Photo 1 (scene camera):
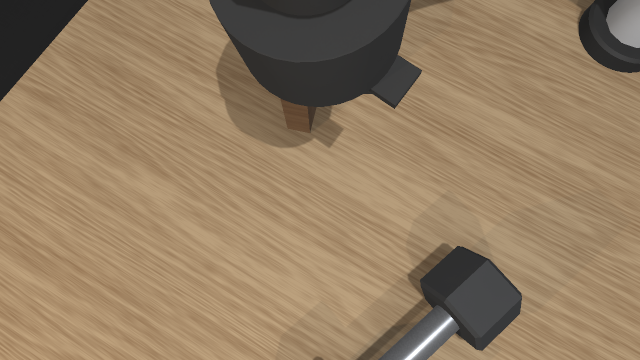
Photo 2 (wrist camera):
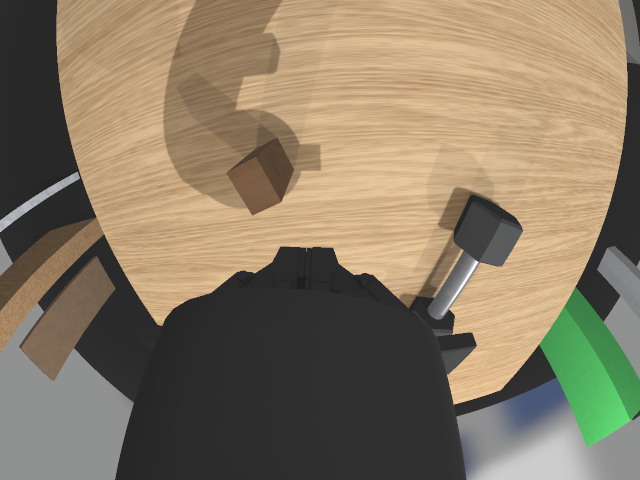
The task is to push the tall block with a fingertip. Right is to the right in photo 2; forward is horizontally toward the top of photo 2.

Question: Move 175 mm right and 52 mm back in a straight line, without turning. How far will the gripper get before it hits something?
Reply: All the way
